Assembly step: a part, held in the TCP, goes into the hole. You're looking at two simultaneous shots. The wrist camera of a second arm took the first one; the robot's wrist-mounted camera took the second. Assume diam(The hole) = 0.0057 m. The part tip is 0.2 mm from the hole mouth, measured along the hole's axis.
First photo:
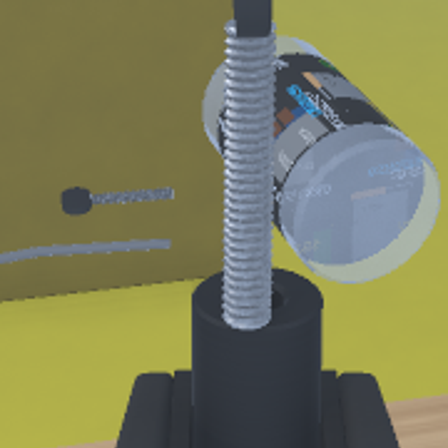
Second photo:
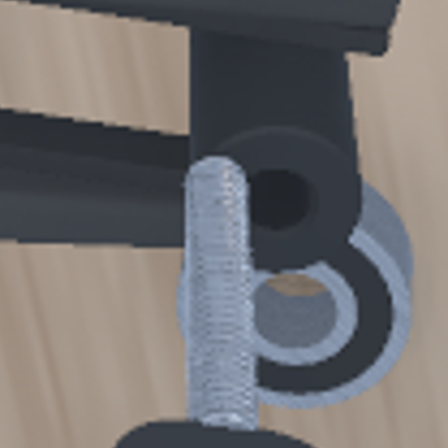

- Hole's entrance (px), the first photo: (257, 295)
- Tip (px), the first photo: (247, 318)
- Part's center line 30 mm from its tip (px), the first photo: (250, 34)
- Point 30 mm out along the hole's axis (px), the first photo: (258, 20)
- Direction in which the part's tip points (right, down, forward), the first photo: [-0.01, 0.96, 0.29]
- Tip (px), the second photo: (215, 181)
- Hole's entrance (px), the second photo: (276, 203)
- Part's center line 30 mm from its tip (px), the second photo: (223, 434)
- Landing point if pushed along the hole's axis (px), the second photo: (215, 180)
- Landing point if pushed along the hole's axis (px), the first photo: (247, 320)
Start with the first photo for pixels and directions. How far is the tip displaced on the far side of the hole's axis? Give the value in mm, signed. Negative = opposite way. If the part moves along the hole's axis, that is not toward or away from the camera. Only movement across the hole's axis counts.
-5.2
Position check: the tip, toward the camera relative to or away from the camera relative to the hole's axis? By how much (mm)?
Toward, 5.2 mm
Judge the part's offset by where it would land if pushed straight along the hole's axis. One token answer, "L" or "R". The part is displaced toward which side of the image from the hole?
L
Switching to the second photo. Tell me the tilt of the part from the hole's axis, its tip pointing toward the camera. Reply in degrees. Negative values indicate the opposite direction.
1
